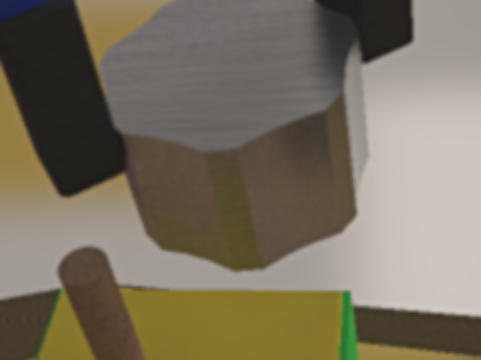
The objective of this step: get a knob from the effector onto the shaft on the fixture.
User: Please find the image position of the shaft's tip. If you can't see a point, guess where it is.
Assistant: (82, 265)
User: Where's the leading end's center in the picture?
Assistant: (250, 179)
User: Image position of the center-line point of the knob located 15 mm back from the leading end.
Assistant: (233, 100)
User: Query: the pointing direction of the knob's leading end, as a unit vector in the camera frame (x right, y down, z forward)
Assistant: [0.19, 0.73, 0.66]
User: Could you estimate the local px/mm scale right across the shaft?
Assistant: 7.3
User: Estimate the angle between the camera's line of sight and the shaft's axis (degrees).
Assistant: 46
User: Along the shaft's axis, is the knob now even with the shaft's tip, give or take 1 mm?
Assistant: yes
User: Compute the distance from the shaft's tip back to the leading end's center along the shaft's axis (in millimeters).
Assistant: 1
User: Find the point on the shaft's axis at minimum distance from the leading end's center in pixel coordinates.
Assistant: (81, 261)
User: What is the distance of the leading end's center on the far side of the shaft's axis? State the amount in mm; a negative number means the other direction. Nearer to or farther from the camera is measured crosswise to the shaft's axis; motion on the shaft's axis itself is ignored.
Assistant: +6
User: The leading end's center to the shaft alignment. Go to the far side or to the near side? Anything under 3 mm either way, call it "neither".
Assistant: near side
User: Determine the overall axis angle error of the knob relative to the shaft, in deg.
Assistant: 2
